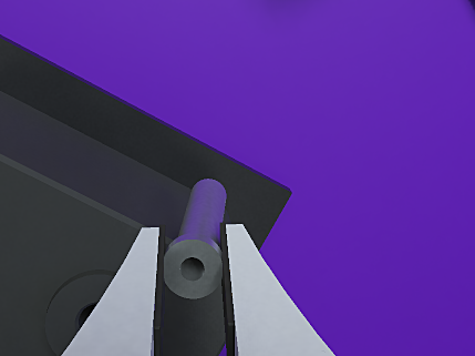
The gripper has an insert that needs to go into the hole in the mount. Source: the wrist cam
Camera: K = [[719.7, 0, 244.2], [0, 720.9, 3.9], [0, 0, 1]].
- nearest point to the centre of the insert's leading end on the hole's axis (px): (93, 351)

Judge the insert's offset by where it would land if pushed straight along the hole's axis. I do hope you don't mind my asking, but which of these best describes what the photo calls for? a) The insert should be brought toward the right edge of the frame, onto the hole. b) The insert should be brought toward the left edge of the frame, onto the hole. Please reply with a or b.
b
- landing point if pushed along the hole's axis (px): (203, 178)
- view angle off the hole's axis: 29°

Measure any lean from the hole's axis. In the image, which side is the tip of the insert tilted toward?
Right

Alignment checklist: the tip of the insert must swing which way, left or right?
left
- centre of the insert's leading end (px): (208, 196)

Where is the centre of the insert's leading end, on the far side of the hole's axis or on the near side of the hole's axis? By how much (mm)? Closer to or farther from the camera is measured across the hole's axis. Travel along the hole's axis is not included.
25.5 mm to the near side

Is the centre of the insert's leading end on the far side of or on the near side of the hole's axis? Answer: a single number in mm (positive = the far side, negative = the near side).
-25.5
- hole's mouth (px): (96, 322)
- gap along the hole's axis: 9.5 mm
